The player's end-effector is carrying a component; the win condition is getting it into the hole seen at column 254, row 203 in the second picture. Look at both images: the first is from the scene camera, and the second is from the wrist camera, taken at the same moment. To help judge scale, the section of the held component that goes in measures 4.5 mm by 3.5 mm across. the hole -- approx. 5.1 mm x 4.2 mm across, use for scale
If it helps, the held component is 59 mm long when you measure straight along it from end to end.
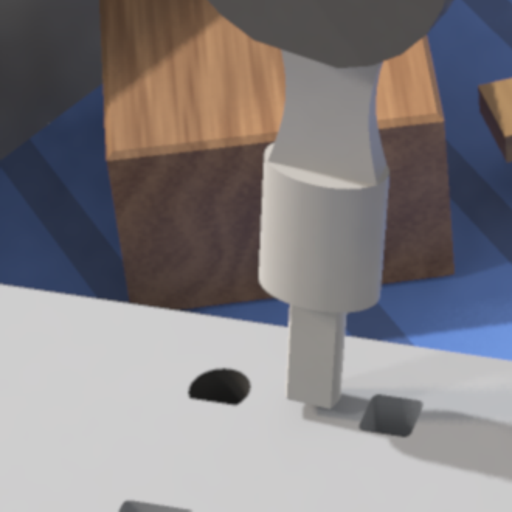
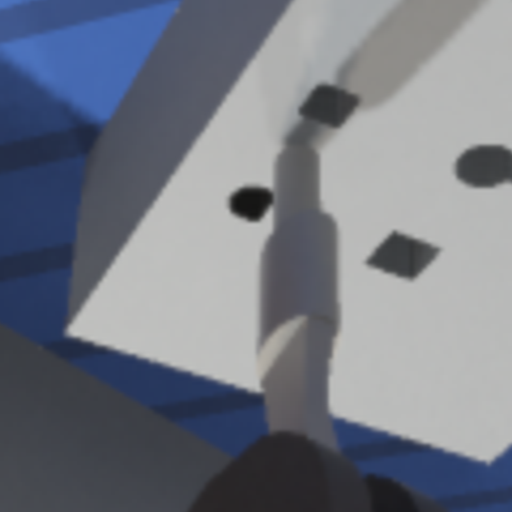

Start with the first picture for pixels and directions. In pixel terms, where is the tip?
[313, 394]

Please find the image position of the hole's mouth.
[219, 389]

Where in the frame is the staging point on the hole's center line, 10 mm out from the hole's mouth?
[206, 297]

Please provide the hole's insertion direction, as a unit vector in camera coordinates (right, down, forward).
[-0.01, 0.80, 0.61]

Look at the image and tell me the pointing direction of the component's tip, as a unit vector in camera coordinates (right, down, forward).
[-0.13, 0.81, 0.58]

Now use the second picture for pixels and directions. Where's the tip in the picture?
[298, 162]

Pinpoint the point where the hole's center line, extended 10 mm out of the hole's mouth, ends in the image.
[251, 286]

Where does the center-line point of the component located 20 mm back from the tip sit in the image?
[298, 320]

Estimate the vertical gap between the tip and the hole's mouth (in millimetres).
1.4

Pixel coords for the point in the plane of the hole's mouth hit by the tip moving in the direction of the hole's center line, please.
[298, 151]

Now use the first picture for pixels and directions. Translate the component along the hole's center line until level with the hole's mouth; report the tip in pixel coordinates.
[314, 407]

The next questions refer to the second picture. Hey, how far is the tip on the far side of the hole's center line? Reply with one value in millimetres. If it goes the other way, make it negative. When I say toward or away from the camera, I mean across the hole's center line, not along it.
-7.3

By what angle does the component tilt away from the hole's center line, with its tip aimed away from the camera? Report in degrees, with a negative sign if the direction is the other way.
7

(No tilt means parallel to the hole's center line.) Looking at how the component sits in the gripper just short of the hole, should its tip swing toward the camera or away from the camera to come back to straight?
Its tip should swing 7° toward the camera.

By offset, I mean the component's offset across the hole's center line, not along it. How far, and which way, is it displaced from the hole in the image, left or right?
4.0 mm right

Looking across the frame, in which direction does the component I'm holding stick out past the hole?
To the right.

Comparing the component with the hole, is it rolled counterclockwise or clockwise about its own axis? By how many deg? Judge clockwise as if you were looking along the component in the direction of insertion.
2° counterclockwise

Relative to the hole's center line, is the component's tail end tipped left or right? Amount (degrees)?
0°
